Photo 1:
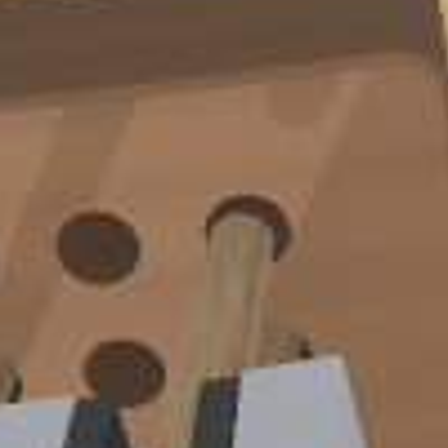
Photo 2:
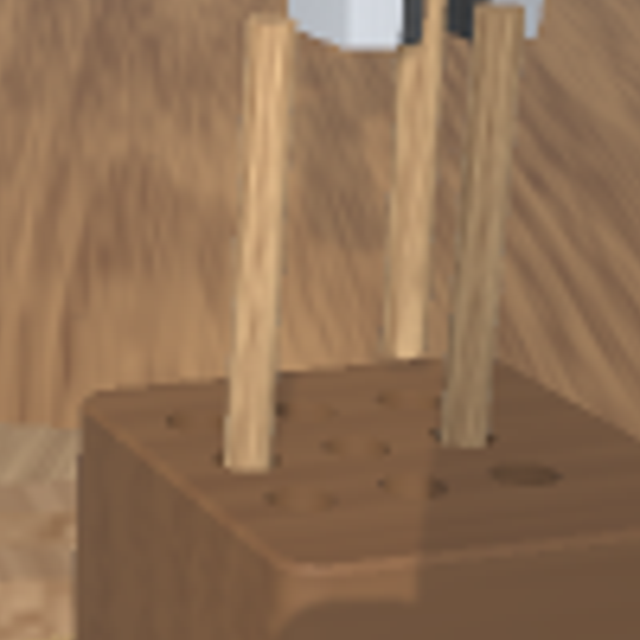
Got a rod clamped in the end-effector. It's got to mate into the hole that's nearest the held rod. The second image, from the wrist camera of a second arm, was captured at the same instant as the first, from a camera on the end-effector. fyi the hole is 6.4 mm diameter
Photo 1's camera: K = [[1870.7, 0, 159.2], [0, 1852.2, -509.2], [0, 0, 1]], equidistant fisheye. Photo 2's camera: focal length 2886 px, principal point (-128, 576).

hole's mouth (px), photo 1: (247, 232)
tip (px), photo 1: (241, 241)
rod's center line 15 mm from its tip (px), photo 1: (220, 342)
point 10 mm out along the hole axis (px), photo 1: (239, 294)
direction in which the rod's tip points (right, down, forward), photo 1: [0.13, -0.07, 0.99]
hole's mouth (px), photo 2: (407, 400)
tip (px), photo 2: (404, 350)
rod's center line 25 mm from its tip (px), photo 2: (417, 100)
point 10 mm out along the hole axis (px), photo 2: (415, 303)
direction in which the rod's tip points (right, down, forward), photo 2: [0.02, 0.92, 0.38]
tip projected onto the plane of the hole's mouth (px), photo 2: (400, 395)
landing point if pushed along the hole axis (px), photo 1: (245, 213)
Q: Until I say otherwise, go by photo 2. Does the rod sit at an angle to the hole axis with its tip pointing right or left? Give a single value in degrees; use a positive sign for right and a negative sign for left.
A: 1
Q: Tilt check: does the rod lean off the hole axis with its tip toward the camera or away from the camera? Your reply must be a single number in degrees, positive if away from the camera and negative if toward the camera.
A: 1
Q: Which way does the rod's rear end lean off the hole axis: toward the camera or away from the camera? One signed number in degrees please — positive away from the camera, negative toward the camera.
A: -1
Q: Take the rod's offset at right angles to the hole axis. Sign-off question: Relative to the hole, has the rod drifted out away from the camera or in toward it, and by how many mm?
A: Out away from the camera, 1.5 mm
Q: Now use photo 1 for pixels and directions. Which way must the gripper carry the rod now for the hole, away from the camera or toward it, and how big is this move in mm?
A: Away from the camera, 1.6 mm.
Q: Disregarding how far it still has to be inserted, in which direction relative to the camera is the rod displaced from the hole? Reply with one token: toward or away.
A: toward
